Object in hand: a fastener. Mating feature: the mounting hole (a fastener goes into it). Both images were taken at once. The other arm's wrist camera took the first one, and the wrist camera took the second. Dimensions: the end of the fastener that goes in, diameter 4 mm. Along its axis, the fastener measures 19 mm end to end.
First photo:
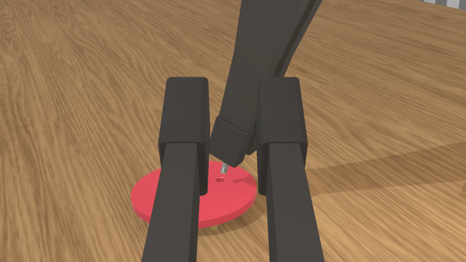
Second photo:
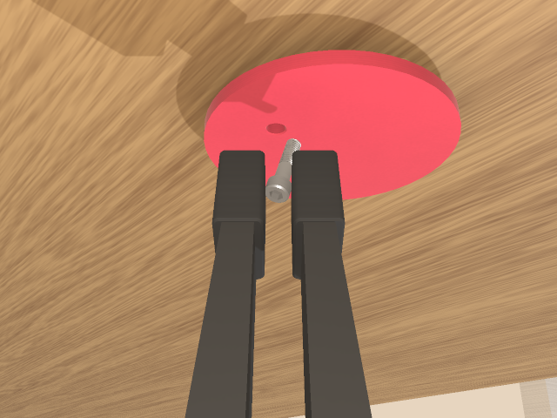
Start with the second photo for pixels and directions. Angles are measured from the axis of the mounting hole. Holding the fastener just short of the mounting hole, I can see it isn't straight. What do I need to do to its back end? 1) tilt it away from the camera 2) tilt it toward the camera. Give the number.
1
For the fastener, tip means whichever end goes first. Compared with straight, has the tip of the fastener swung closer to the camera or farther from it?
farther
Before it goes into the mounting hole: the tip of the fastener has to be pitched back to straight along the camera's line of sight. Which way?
Toward the lens
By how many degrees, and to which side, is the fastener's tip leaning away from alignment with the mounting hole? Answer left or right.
14 degrees, right
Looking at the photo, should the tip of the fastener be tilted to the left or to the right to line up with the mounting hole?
To the left.
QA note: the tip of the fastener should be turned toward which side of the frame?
Left
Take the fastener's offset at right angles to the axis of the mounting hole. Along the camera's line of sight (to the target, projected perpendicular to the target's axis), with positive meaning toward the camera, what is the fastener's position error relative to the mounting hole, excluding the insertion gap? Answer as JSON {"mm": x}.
{"mm": 5.4}
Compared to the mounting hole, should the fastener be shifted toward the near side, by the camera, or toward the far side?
Toward the far side, 5.4 mm.
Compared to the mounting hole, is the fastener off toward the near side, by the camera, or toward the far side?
Toward the near side, 5.4 mm.
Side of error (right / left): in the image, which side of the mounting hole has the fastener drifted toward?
Right
